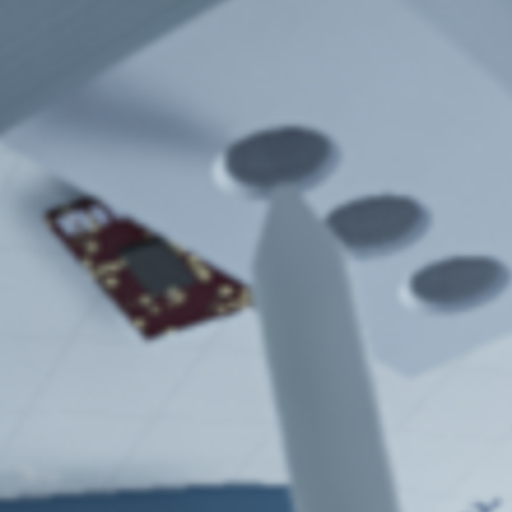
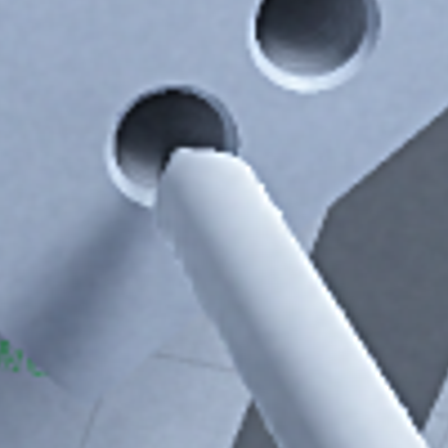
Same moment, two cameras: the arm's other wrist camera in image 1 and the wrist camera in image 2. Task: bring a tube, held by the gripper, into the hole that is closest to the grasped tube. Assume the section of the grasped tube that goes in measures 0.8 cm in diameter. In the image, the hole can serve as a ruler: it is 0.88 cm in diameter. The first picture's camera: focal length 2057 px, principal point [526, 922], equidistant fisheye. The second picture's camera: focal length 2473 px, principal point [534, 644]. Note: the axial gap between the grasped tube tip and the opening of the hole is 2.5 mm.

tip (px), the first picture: [284, 190]
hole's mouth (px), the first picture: [277, 164]
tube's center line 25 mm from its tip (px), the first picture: [340, 468]
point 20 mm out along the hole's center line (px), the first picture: [316, 376]
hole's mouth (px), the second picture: [172, 148]
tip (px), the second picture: [182, 160]
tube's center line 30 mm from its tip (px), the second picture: [294, 351]
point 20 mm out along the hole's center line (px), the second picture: [233, 273]
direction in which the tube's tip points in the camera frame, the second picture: [-0.35, -0.57, 0.74]
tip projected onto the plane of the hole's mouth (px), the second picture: [175, 146]
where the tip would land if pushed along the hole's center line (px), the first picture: [279, 165]

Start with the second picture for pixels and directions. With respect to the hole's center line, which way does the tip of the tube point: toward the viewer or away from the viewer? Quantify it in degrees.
0 deg

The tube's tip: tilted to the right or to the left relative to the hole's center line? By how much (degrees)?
left, 2 deg
